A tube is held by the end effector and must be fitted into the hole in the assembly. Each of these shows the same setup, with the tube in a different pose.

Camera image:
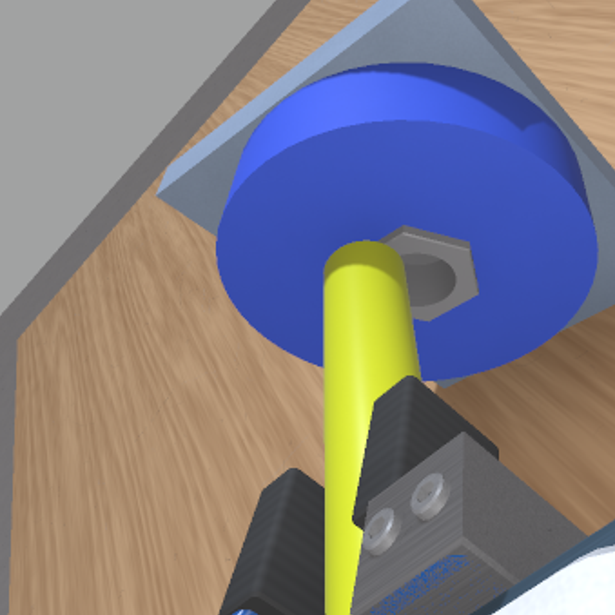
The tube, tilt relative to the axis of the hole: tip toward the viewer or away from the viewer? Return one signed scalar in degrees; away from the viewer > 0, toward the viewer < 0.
9
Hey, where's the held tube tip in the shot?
x=364, y=273

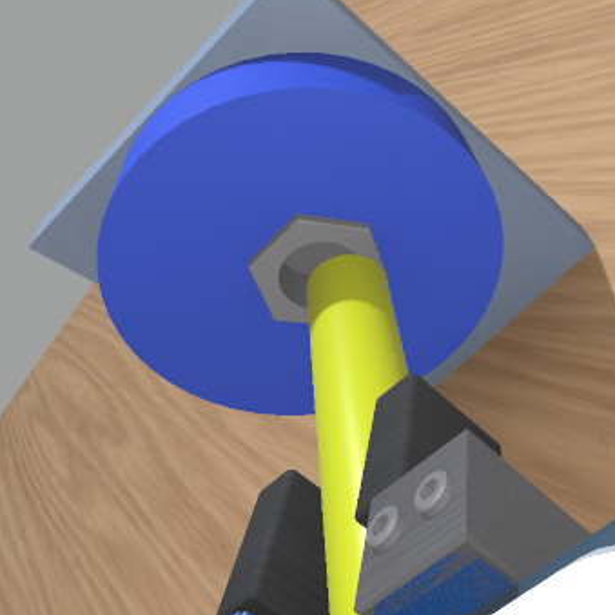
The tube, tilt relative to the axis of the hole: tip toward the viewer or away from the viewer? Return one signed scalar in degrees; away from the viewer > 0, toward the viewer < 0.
0
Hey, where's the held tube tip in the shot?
x=347, y=287

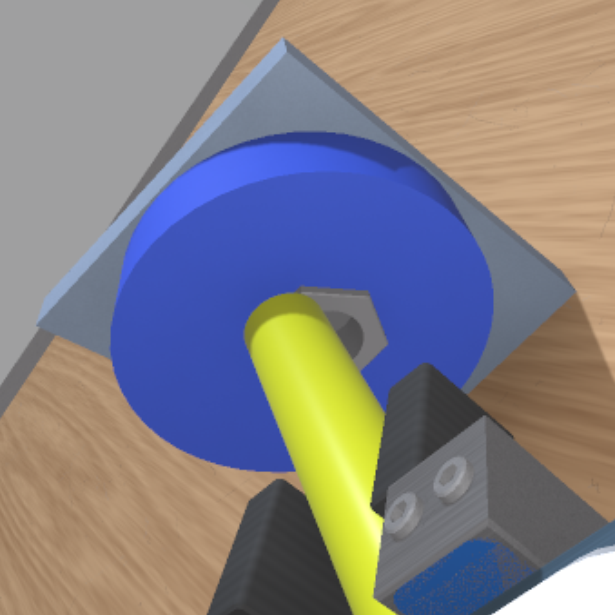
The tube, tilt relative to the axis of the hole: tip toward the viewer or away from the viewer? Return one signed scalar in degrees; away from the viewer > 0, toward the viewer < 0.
6
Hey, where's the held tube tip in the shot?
x=285, y=328

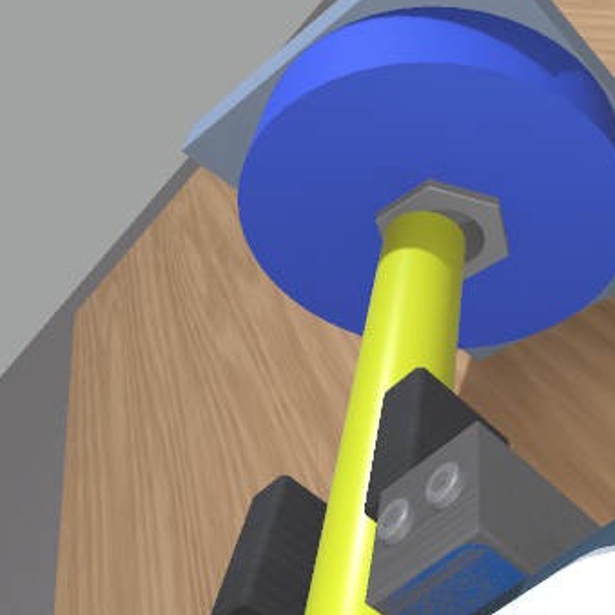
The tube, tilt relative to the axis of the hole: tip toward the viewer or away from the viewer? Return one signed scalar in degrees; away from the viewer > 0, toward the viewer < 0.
2
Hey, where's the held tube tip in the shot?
x=424, y=241

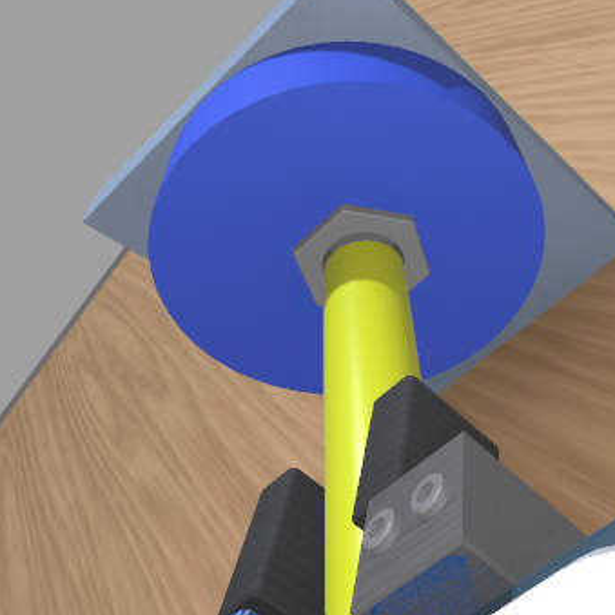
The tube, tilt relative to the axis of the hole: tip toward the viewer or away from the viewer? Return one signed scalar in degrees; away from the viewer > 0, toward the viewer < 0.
0
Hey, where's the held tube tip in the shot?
x=364, y=273

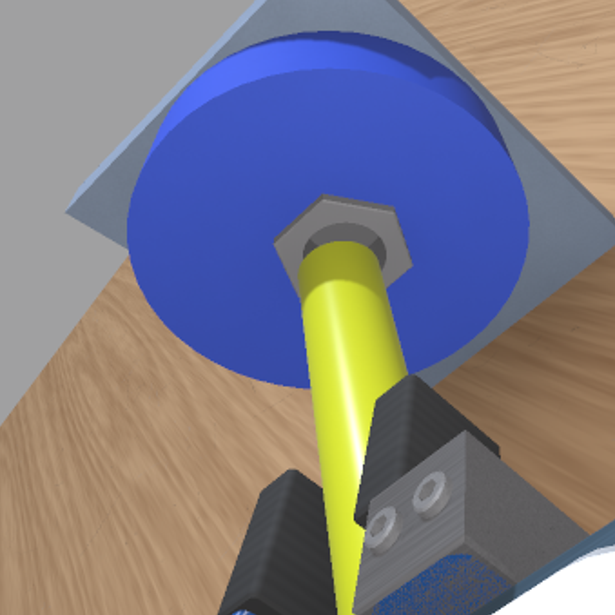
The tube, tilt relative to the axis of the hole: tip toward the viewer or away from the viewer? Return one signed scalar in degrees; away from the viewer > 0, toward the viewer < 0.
-2
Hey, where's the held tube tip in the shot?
x=339, y=273
